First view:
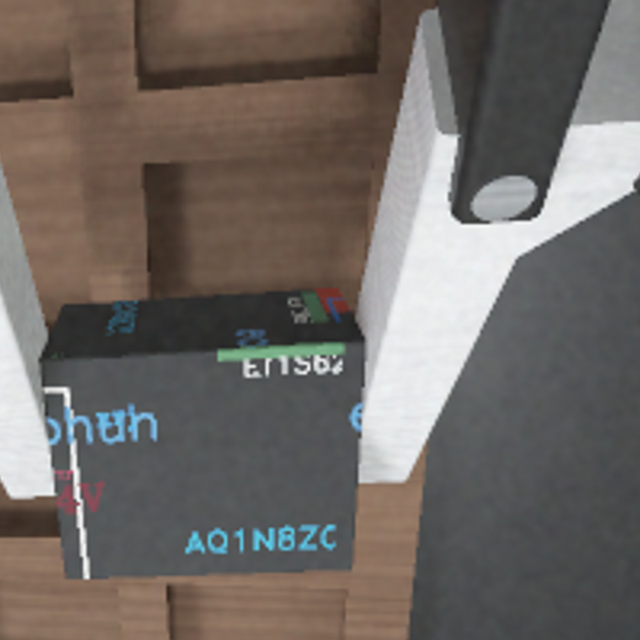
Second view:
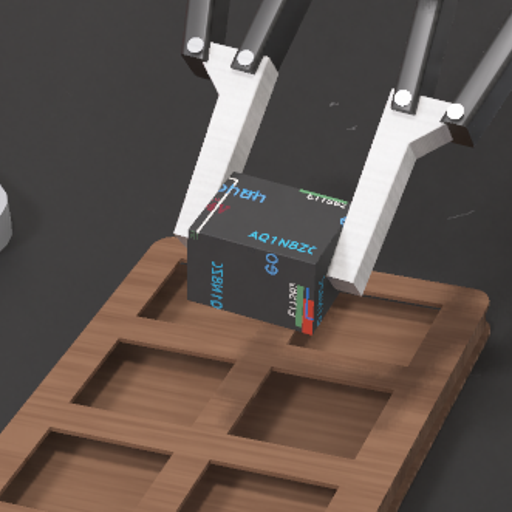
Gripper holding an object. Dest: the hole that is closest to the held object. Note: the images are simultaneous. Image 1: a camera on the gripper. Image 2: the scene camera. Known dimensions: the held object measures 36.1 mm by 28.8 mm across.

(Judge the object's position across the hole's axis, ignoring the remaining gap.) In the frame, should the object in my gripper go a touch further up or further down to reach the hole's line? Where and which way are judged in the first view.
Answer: up

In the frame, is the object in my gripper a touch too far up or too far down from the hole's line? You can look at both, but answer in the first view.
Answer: down

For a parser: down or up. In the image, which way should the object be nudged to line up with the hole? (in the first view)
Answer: up

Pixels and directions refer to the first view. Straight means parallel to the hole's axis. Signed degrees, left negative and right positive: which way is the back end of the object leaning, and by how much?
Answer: +7°

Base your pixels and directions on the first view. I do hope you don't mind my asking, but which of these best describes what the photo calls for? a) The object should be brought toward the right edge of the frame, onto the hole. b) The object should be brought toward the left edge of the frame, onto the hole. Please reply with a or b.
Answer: a
